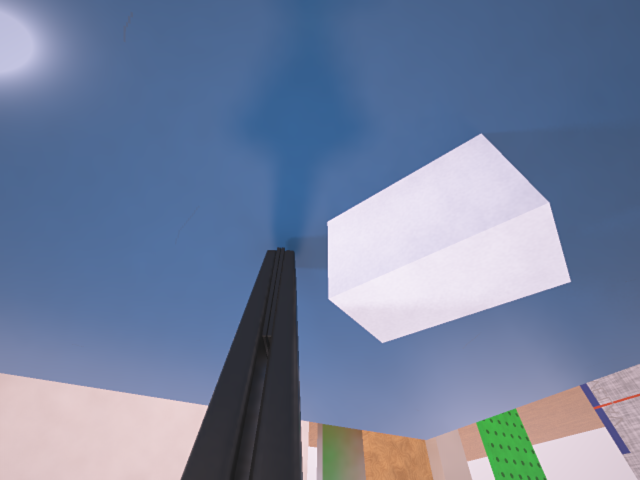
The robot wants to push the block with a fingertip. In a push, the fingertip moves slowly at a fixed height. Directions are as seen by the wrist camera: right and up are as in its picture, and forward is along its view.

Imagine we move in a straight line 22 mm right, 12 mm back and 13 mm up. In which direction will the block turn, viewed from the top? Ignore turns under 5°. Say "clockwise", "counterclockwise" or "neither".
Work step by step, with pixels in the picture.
The push goes from (282, 262) to (350, 221).
In the picture, it goes mostly right.
The center of mass is at (427, 246). Projected to the push's height, it's at (418, 222).
The push's line passes above the center of mass.
Pushing right, above the center of mass, turns it clockwise.
Answer: clockwise
